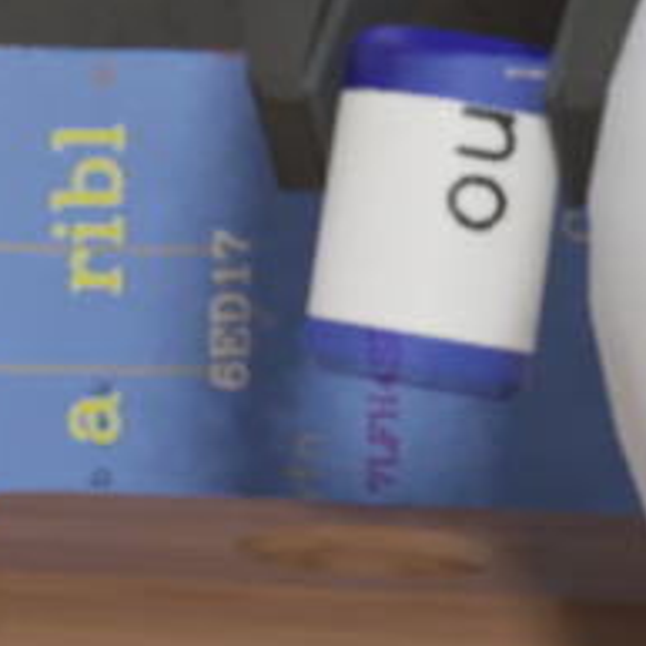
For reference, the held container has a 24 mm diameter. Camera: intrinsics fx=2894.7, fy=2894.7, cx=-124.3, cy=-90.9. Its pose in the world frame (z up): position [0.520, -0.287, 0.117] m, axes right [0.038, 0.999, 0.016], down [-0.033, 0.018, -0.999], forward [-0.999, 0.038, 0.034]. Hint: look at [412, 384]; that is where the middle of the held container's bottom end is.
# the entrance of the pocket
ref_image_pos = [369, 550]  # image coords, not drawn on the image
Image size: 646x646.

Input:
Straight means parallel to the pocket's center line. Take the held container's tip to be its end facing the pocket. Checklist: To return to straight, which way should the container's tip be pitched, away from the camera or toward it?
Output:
The tip should be pitched 6° away from the camera.
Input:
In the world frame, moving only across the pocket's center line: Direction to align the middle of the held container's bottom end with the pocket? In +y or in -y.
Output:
-y
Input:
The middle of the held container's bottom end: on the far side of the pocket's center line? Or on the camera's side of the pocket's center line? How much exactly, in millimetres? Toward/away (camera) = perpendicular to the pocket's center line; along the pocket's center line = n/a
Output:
Camera's side, 6 mm
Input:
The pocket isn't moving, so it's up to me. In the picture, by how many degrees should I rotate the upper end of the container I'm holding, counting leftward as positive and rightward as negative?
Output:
8°
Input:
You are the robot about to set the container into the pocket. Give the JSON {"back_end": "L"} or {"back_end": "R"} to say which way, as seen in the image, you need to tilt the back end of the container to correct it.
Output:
{"back_end": "L"}
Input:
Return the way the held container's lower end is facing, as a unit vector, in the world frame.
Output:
[0.08, -0.15, -0.99]
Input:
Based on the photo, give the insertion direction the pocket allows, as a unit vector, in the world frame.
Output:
[0.00, 0.00, -1.00]
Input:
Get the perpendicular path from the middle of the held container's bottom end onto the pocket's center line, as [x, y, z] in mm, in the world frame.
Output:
[-6.7, -3.0, 0.0]
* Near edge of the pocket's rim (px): [368, 572]
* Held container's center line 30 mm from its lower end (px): [452, 110]
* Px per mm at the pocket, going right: 9.2
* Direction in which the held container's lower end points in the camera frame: [-0.17, 0.98, -0.11]
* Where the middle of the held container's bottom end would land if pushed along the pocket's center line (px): [410, 562]
